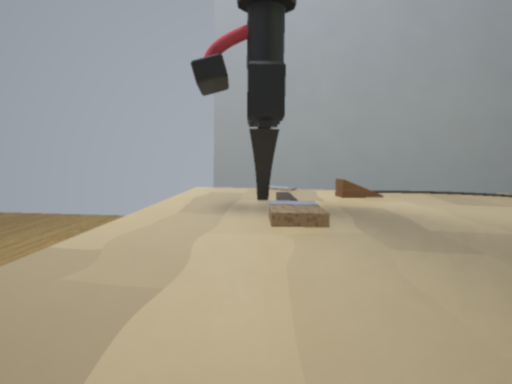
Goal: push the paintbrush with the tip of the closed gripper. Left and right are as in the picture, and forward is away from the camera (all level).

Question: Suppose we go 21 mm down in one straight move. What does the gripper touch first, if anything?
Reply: The table
